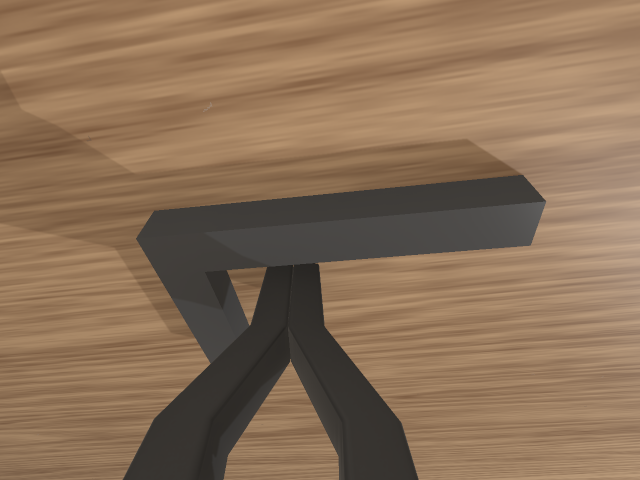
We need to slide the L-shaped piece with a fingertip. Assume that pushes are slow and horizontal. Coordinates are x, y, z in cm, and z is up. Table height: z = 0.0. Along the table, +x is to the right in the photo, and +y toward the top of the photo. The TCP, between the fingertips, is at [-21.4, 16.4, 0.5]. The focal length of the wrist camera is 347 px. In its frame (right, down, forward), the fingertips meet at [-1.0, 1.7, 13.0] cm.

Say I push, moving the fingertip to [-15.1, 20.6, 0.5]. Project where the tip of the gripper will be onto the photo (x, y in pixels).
[502, 188]

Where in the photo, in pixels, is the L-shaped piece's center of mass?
[286, 262]

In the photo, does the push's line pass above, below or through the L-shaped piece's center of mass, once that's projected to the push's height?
Below it

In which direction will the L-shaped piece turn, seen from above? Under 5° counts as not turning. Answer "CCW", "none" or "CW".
CCW

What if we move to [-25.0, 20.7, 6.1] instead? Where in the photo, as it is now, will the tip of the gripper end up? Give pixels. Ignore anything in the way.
[57, 351]

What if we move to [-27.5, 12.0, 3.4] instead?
[141, 413]
